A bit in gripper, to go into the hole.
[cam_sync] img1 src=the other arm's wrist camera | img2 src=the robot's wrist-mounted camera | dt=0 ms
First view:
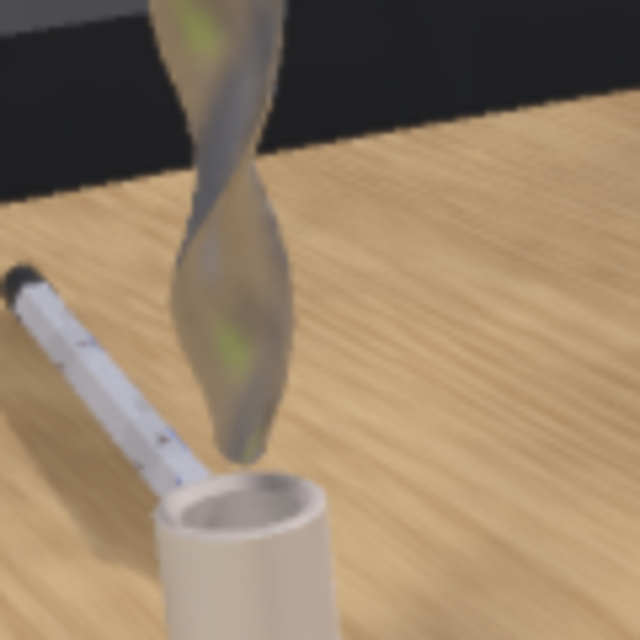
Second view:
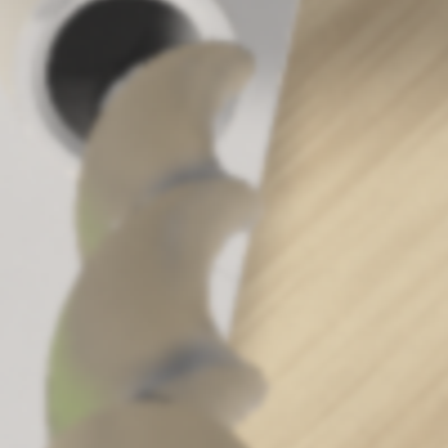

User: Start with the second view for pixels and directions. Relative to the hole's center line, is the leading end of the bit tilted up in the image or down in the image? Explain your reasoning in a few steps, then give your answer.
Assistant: Leading end at (177, 89)
50 mm back along its center line: (160, 344)
If it were straight, that would be at (317, 260)
The difference has a component of 78.6 px down in the image
At about 17.36 px/mm, that's 78.6 / 17.36 = 4.5 mm
Its rear end leans asin(4.5 / 50) = 5° that way, so its leading end points up in the image
Final answer: up

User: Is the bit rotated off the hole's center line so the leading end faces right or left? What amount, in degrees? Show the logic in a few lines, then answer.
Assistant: Leading end at (177, 89)
50 mm back along its center line: (160, 344)
If it were straight, that would be at (317, 260)
The difference has a component of 156.2 px left
At about 17.75 px/mm, that's 156.2 / 17.75 = 8.8 mm
Its rear end leans asin(8.8 / 50) = 10° that way, so its leading end points right
Final answer: 10 degrees right

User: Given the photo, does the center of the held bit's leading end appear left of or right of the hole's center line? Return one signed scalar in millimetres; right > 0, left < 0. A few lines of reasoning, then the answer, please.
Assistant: Leading end at (177, 89), hole at (130, 75)
Gap along the axis ≈ 6.2 mm
Pushed straight in, it lands at (164, 73)
Its miss has a component of 34.4 px right
Scale that way ≈ 13.49 px/mm
Offset = 34.4 / 13.49 = 2.6 mm
Final answer: 2.6
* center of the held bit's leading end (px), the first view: (240, 433)
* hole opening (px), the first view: (239, 502)
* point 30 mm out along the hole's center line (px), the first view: (210, 205)
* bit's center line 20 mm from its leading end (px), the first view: (228, 251)
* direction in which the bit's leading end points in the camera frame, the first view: [-0.08, 0.85, 0.51]
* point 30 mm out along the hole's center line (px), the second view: (196, 162)
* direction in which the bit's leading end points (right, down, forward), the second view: [-0.06, -0.41, 0.91]
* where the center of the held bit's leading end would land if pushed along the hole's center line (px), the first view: (246, 492)
